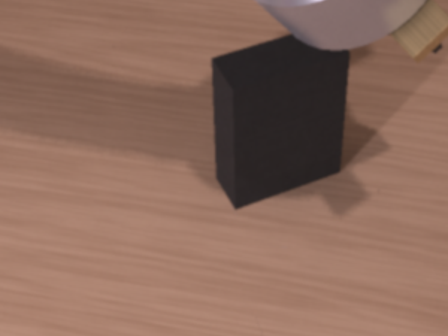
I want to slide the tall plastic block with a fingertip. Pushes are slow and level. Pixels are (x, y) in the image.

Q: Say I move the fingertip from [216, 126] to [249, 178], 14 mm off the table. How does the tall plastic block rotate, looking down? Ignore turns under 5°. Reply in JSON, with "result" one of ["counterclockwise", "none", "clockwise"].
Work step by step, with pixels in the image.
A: In the image, it goes mostly down.
The center of mass is at [279, 118]. Projected to the push's height, it's at [278, 159].
The push's line passes left of the center of mass.
Pushing down, left of the center of mass, turns it counterclockwise.
Answer: {"result": "counterclockwise"}
